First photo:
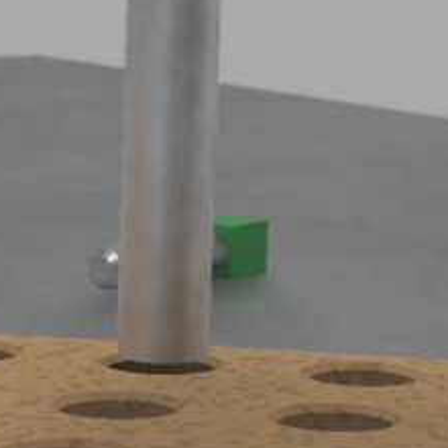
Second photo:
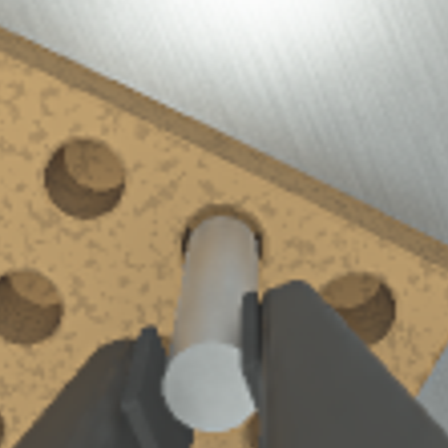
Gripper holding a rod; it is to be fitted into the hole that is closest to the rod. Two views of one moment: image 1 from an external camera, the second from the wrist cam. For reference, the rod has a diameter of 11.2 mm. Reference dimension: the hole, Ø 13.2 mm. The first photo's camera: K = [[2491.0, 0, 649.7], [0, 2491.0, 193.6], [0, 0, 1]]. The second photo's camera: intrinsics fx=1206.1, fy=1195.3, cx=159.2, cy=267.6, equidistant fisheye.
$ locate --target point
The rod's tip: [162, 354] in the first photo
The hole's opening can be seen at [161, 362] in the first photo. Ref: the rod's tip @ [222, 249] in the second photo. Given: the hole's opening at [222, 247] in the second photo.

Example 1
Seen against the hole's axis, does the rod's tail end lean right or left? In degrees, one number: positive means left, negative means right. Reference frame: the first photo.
0.0
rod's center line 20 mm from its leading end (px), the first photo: [167, 193]
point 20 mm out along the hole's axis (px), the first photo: [167, 201]
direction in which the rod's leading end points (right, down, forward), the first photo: [-0.06, 0.99, 0.13]
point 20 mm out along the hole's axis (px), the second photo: [219, 284]
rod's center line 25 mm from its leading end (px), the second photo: [219, 297]
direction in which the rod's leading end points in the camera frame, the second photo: [0.07, -0.28, 0.96]
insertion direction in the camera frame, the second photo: [0.07, -0.28, 0.96]
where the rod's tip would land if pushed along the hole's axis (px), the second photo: [222, 248]
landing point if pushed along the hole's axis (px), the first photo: [162, 362]
